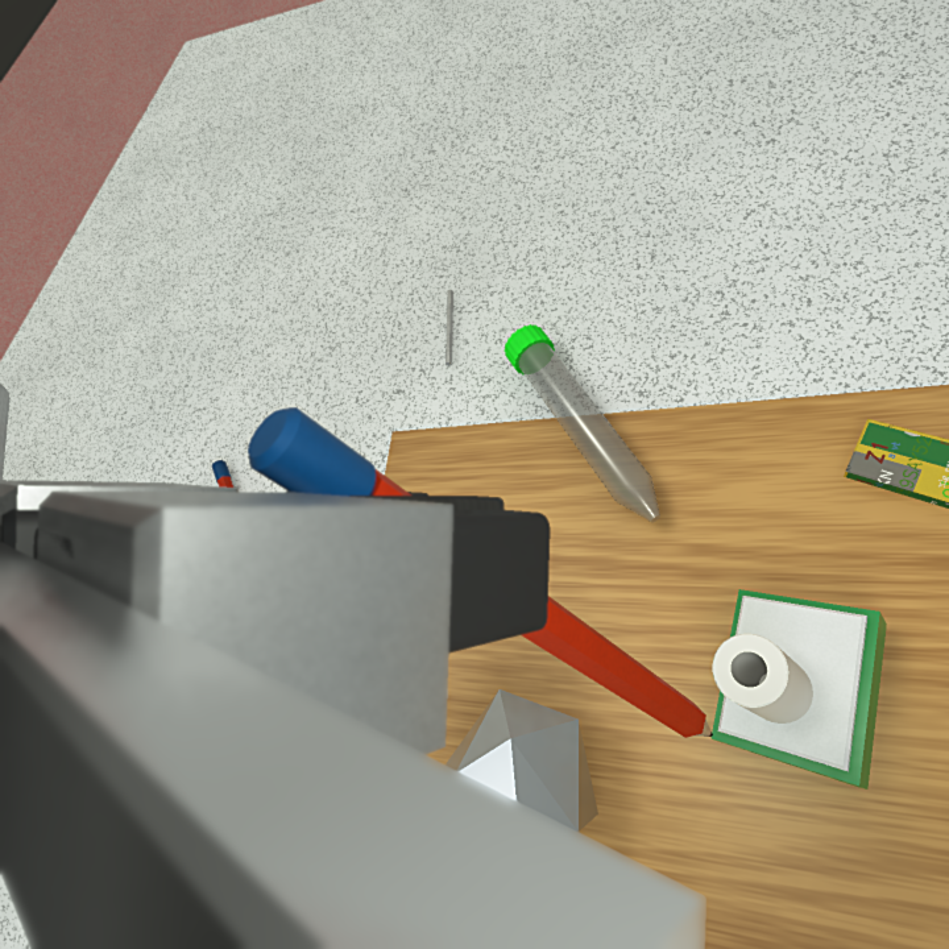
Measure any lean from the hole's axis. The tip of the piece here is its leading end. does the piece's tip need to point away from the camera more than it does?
yes
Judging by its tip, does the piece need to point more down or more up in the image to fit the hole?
up
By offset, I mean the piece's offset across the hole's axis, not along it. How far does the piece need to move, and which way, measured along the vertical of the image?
19 mm toward the top
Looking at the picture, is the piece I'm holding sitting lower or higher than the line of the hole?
lower
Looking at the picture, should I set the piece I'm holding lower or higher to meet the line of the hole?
higher
